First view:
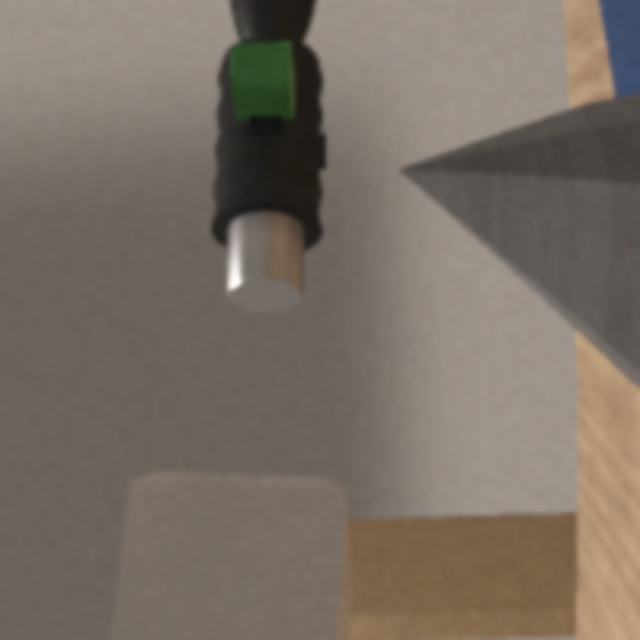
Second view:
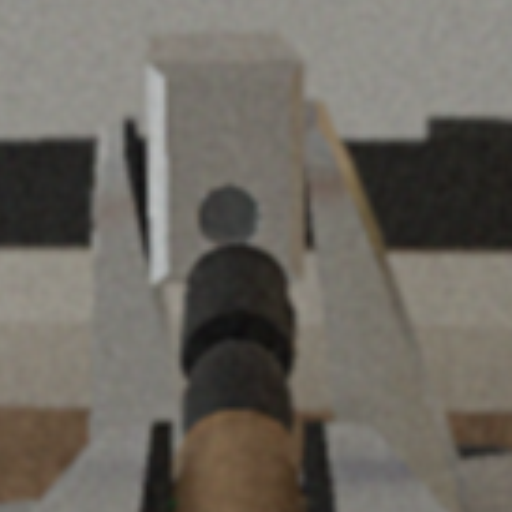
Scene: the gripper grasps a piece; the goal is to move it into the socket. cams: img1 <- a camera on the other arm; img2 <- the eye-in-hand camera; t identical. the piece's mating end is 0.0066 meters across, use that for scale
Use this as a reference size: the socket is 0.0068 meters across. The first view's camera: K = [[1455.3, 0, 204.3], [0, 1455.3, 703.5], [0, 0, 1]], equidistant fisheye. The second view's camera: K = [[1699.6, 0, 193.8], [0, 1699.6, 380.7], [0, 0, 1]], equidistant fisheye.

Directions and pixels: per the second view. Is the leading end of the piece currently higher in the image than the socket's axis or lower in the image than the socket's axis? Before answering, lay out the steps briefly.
Tip at (237, 272), socket at (229, 216)
Gap along the axis ≈ 19.0 mm
Pushed straight in, it lands at (229, 232)
Its miss has a component of 15.8 px down in the image
Scale that way ≈ 9.16 px/mm
Offset = 15.8 / 9.16 = 1.7 mm
=> lower
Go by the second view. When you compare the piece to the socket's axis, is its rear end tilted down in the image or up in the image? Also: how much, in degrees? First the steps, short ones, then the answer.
Tip at (237, 272)
50 mm back along its center line: (238, 488)
If it were straight, that would be at (269, 439)
The difference has a component of 50.0 px down in the image
At about 13.8 px/mm, that's 50.0 / 13.8 = 3.6 mm
Its rear end leans asin(3.6 / 50) = 4° that way, so its tip points up in the image
=> 4 deg down
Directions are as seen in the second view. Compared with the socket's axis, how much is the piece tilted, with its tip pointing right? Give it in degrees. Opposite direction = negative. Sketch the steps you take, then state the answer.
Tip at (237, 272)
50 mm back along its center line: (238, 488)
If it were straight, that would be at (269, 439)
The difference has a component of 31.1 px left
At about 14.62 px/mm, that's 31.1 / 14.62 = 2.1 mm
Its rear end leans asin(2.1 / 50) = 2° that way, so its tip points right
=> 2
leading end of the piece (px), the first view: (264, 296)
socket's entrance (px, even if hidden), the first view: (249, 505)
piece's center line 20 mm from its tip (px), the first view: (270, 107)
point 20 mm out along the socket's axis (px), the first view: (267, 297)
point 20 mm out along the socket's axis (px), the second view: (237, 257)
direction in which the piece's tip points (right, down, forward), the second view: [0.02, -0.36, 0.93]
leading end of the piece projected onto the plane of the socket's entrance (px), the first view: (246, 496)
